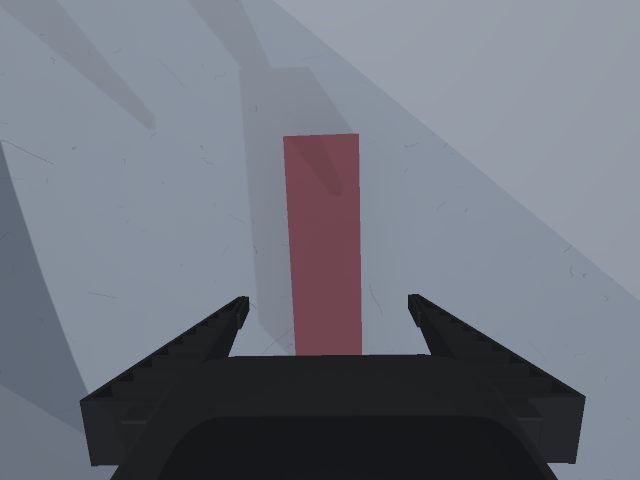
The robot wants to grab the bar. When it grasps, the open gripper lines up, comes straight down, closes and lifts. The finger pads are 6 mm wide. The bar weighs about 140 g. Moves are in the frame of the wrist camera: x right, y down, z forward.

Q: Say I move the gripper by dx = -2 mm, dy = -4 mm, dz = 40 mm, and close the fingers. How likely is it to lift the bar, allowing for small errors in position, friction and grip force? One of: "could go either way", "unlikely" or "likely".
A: could go either way

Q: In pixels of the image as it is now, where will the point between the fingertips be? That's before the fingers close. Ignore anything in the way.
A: (322, 281)

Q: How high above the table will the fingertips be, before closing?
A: 31 mm
